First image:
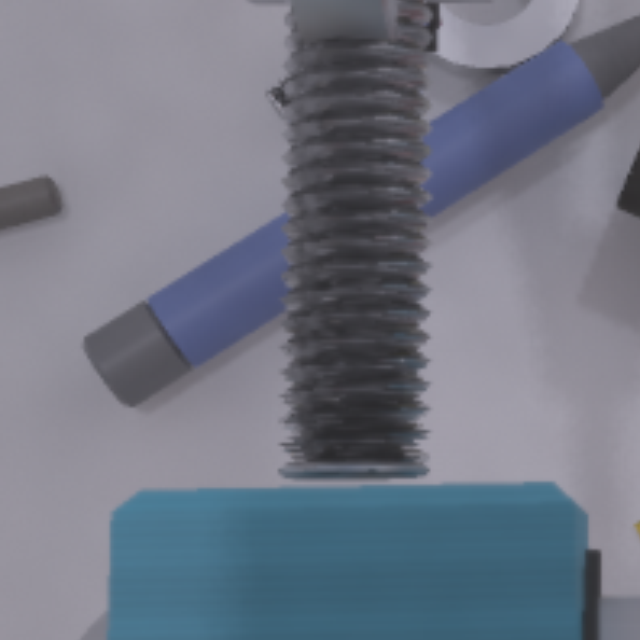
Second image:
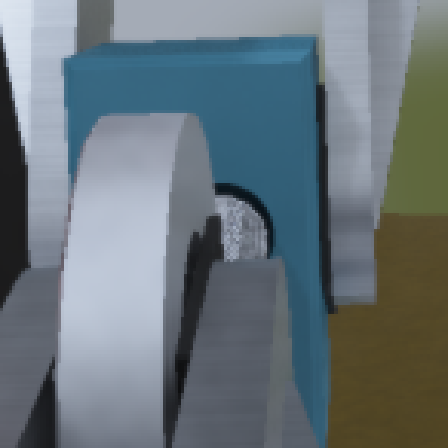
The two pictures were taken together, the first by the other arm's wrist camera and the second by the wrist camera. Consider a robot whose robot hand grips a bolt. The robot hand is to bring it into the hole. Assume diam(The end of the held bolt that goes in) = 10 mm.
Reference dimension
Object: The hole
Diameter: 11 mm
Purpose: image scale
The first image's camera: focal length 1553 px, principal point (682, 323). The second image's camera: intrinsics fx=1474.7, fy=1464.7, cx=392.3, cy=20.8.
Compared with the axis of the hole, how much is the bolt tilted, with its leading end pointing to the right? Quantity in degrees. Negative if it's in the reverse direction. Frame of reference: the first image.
0
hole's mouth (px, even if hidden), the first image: (354, 495)
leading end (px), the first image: (355, 477)
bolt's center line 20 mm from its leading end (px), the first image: (357, 179)
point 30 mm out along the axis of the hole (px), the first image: (357, 51)
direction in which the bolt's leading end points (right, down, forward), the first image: [0.02, 0.99, -0.14]
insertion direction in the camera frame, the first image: [0.02, 0.99, -0.14]
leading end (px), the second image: (218, 242)
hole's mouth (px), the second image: (219, 236)
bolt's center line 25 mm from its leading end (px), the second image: (189, 304)
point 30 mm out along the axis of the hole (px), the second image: (184, 311)
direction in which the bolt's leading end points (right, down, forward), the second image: [-0.03, -0.05, 1.00]
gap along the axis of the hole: 1.2 mm
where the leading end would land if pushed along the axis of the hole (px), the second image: (219, 240)
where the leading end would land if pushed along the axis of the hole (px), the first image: (355, 496)
